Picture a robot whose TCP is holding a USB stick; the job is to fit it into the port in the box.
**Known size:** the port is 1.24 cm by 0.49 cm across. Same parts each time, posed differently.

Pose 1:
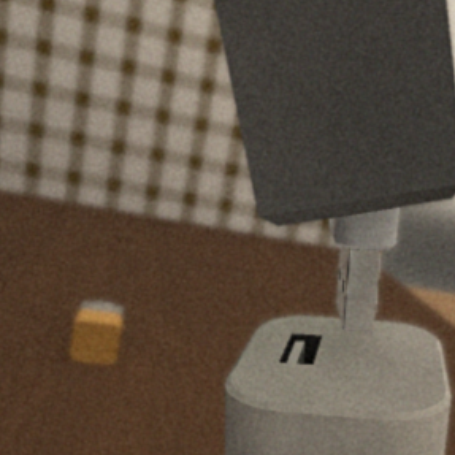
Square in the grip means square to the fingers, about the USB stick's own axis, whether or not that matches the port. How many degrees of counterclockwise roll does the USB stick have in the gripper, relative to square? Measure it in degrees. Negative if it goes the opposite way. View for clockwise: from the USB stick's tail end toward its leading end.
+10

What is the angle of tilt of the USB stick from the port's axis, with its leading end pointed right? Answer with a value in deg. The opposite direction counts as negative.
-1
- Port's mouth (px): (301, 348)
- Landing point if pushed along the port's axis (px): (352, 345)

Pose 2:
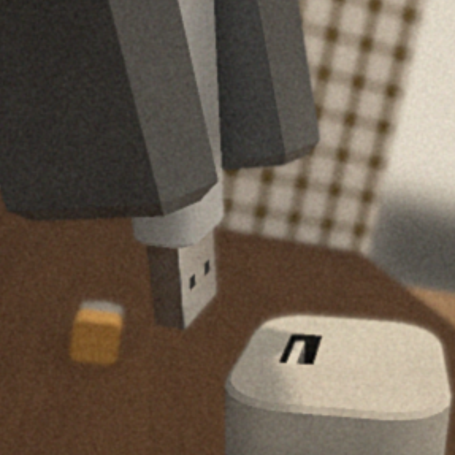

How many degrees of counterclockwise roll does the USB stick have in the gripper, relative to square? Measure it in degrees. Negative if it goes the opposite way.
+15

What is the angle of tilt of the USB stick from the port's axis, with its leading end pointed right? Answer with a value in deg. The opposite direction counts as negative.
+2
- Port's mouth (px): (301, 348)
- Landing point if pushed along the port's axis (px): (188, 345)

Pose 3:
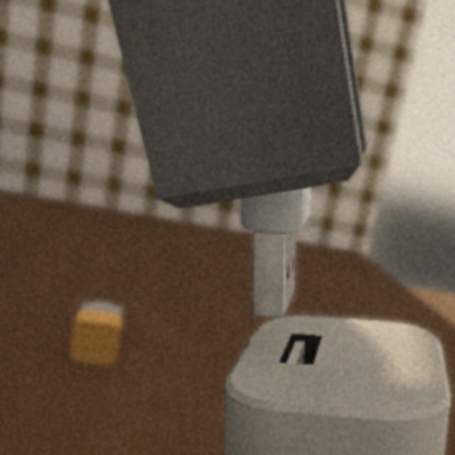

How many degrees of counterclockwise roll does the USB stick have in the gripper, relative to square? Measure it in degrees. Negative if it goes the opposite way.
0

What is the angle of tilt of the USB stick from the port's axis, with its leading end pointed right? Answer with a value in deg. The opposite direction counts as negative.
0
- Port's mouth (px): (301, 348)
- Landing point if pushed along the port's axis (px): (273, 339)

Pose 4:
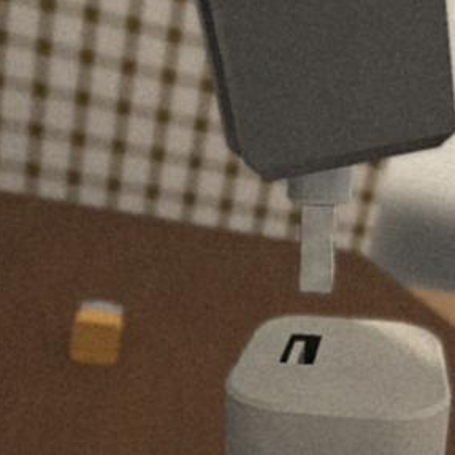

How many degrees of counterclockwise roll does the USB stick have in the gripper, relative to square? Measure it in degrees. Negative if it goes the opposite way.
-15

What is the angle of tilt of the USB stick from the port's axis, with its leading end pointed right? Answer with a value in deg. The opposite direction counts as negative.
0
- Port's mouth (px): (301, 348)
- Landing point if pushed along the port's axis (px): (314, 346)

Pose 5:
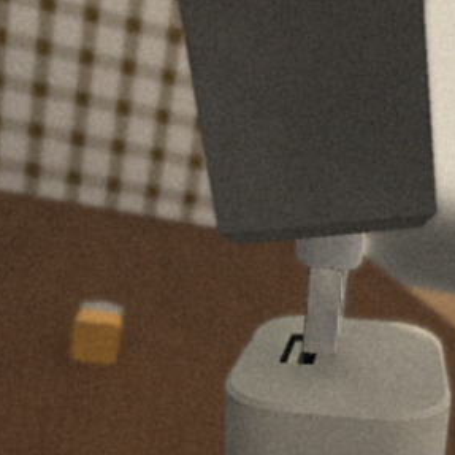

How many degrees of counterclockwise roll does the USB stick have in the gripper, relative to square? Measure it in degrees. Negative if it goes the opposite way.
0

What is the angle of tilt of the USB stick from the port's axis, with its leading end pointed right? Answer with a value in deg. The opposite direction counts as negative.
-3
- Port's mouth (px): (301, 348)
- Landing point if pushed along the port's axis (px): (322, 357)
